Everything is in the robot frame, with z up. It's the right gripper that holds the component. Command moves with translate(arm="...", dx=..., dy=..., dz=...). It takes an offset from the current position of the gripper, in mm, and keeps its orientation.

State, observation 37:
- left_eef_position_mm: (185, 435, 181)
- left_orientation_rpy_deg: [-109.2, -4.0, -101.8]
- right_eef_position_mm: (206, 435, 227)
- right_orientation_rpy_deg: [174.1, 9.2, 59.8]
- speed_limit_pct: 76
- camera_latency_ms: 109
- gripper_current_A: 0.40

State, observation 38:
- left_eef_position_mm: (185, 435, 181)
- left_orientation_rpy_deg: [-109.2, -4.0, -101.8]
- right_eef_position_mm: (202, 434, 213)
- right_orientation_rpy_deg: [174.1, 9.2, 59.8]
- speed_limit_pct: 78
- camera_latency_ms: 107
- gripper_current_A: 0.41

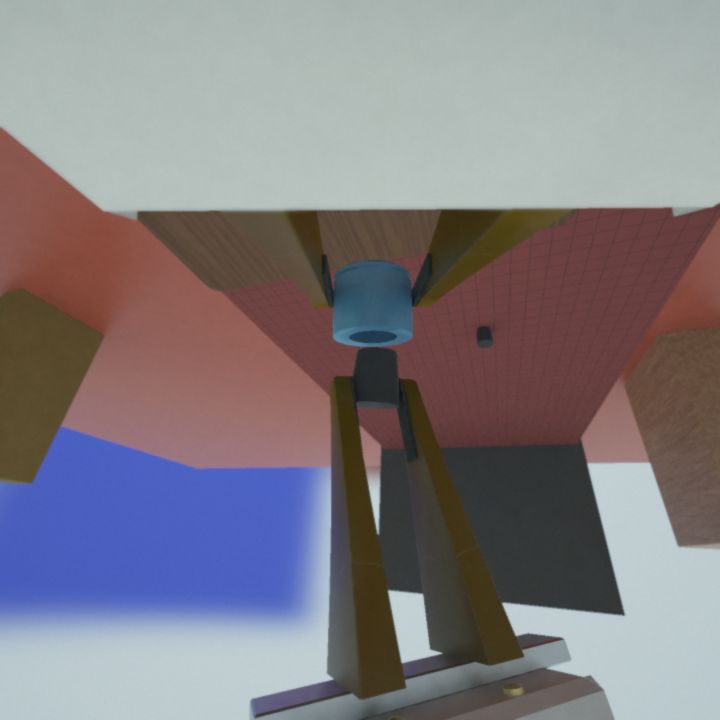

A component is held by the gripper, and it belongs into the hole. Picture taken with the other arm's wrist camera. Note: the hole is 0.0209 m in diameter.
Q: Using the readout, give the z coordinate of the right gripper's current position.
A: 213
